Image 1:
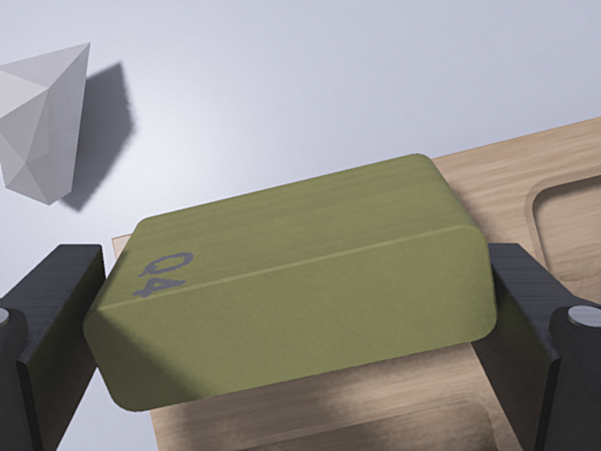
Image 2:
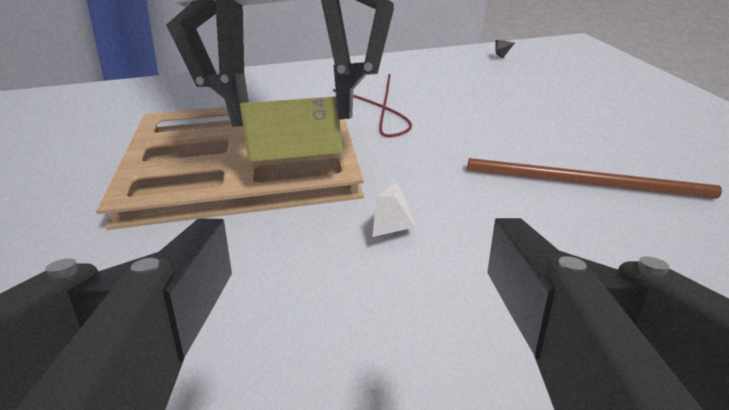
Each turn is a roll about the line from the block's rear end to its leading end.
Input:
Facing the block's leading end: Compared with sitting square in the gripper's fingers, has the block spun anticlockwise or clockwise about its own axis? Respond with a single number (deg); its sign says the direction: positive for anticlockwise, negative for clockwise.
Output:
-14

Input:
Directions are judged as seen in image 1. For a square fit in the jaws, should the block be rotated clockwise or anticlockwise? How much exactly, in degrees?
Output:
14° clockwise

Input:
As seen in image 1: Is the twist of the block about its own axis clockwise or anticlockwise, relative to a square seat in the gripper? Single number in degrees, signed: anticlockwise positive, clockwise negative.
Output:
+14

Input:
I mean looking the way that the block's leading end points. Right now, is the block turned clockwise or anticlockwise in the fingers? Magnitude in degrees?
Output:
14° anticlockwise
